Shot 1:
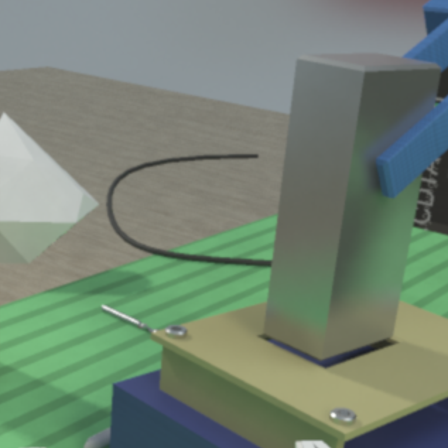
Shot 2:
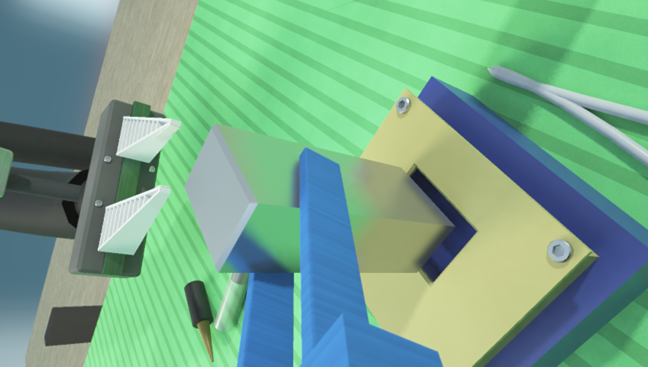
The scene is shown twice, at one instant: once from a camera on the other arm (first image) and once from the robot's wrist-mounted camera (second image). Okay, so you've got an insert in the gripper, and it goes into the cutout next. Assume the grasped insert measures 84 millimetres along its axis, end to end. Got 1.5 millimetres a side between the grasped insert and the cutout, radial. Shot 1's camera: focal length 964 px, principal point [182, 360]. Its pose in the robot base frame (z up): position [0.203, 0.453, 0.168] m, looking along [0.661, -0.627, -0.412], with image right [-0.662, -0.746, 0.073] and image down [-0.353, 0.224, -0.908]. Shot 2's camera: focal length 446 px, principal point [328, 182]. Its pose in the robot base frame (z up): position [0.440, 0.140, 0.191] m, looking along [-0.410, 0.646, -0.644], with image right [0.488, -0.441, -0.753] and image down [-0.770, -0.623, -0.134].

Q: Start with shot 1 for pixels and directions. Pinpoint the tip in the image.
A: [328, 338]
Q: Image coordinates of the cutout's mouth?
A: [331, 338]
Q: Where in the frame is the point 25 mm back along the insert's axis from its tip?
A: [339, 261]
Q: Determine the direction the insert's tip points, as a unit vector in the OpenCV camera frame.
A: [-0.08, 0.91, 0.40]
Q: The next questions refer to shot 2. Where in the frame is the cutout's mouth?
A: [422, 222]
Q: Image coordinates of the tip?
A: [410, 218]
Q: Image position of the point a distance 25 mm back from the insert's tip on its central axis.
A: [366, 212]
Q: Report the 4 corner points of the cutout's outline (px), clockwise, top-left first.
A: [414, 166], [475, 231], [430, 283], [378, 215]
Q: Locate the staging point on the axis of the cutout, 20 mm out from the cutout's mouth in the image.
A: [387, 218]
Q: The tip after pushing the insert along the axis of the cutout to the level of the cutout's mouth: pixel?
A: [413, 218]
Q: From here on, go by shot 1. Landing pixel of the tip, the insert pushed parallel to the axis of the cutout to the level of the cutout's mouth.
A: [327, 343]
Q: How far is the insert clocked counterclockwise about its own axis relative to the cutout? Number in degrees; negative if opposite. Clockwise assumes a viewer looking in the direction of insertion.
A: 0
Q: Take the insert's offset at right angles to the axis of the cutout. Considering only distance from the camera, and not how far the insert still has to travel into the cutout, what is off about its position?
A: It is too close to the camera
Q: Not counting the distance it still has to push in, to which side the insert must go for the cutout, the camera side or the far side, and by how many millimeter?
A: To the far side, 4.4 mm.
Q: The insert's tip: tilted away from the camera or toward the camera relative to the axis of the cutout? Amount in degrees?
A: toward, 1°
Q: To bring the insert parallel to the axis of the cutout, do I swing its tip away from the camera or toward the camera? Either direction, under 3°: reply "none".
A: none
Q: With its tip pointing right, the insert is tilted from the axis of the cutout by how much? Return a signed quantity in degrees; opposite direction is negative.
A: 0
